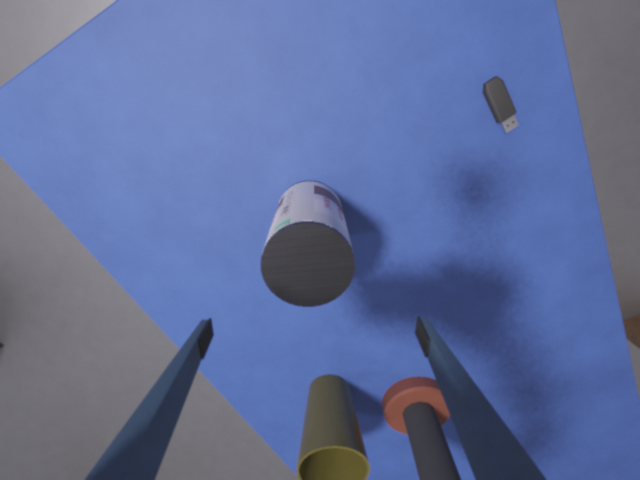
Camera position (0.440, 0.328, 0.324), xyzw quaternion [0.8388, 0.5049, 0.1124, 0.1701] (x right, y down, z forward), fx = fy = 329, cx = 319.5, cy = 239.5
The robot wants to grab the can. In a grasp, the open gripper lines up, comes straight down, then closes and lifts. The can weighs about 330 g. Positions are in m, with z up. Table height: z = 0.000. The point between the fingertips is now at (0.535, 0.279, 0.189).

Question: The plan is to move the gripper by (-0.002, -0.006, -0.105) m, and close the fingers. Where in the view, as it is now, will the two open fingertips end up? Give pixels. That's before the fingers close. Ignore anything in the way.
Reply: (242, 243) and (370, 242)

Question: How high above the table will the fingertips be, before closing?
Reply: 0.084 m

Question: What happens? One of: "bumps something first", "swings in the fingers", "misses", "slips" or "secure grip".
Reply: secure grip

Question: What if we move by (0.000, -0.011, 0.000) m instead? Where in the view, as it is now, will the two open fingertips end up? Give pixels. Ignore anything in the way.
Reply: (195, 334) and (396, 332)

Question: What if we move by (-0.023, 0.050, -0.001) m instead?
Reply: (274, 247) and (498, 246)

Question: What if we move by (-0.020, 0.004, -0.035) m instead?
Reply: (216, 260) and (393, 259)

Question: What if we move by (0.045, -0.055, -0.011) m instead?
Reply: (187, 401) and (354, 399)

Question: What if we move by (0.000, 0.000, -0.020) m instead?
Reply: (223, 303) and (405, 301)

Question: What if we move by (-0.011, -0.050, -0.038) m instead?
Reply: (152, 305) and (317, 304)

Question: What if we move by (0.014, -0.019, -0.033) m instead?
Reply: (215, 319) and (379, 318)

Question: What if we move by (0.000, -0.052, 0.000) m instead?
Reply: (132, 364) and (325, 362)
